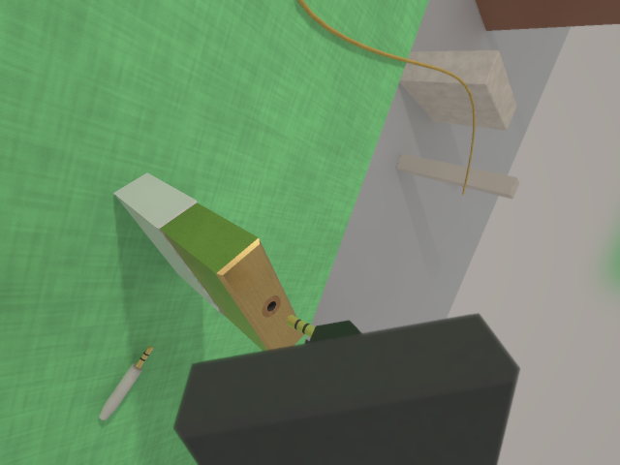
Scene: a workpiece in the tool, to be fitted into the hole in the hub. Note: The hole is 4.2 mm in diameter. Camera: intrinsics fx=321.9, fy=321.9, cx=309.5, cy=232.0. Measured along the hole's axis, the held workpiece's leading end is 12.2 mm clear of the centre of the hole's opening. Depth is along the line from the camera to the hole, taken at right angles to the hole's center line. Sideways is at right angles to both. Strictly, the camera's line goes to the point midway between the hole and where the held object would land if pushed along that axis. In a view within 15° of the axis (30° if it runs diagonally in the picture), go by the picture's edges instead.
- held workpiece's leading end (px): [288, 319]
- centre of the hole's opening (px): [271, 306]
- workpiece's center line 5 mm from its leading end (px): [299, 325]
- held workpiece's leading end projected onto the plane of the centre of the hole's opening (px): [266, 302]
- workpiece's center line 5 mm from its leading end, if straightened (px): [299, 327]

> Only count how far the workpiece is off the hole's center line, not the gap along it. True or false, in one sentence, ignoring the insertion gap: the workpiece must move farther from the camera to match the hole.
True, it must move farther from the camera.

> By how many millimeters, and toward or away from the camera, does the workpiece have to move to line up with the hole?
4 mm away from the camera.

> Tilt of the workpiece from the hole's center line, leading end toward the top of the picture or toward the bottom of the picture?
down
